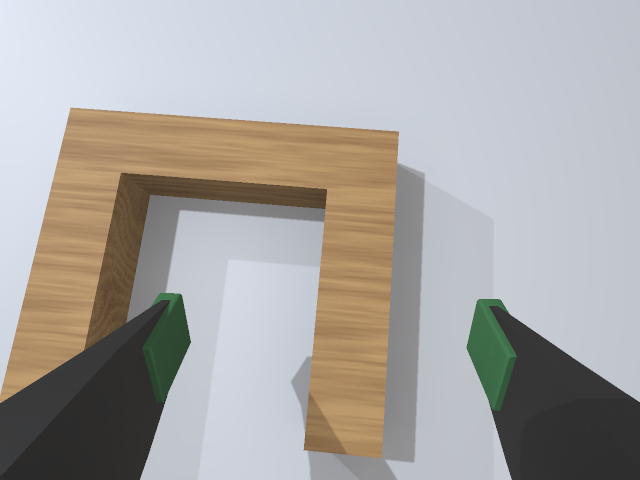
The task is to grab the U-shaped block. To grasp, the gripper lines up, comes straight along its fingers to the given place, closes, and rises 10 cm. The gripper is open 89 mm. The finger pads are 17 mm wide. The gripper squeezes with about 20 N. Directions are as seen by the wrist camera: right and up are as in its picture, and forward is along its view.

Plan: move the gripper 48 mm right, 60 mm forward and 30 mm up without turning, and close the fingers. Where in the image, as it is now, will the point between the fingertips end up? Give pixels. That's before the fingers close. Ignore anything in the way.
[429, 229]

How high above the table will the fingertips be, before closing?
14 mm

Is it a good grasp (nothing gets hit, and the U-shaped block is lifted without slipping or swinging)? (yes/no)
no
